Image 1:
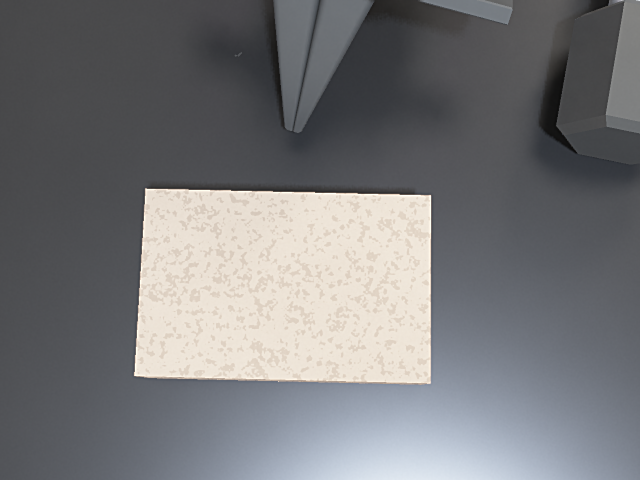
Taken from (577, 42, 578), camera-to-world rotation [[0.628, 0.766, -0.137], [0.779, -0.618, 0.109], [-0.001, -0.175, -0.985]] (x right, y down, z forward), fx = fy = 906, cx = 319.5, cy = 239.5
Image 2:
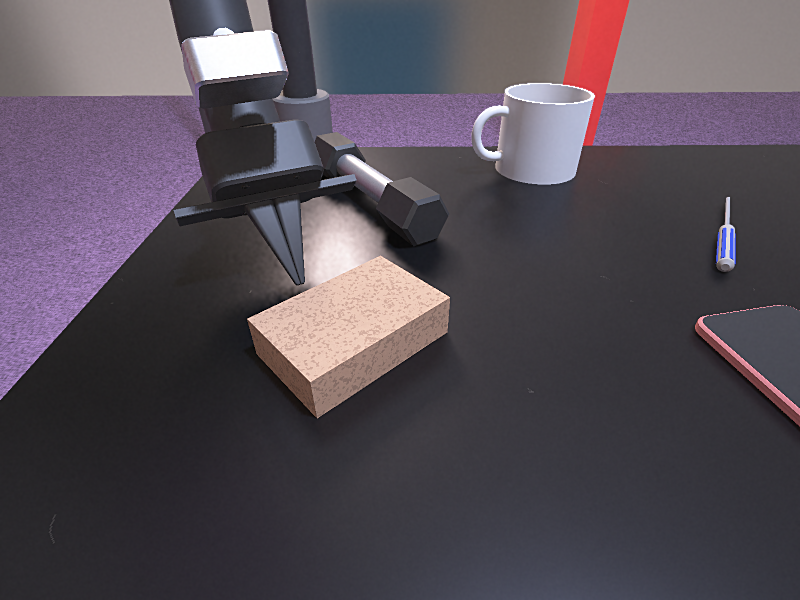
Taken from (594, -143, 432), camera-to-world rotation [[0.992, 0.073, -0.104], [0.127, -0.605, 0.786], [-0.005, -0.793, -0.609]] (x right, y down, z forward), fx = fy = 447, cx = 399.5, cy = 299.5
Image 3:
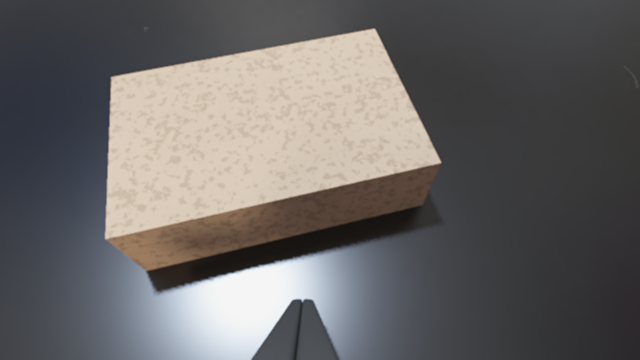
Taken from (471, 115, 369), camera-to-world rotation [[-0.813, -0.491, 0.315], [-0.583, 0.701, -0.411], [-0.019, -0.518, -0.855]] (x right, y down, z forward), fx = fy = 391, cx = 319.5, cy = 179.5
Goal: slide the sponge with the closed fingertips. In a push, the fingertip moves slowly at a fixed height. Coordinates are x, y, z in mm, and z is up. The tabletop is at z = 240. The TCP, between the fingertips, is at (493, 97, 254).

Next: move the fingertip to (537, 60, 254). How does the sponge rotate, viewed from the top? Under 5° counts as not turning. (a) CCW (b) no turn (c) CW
b

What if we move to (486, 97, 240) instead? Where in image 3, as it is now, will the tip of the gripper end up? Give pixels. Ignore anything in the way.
(322, 329)

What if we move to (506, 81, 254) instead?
(302, 238)

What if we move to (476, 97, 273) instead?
(358, 327)

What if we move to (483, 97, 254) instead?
(333, 326)
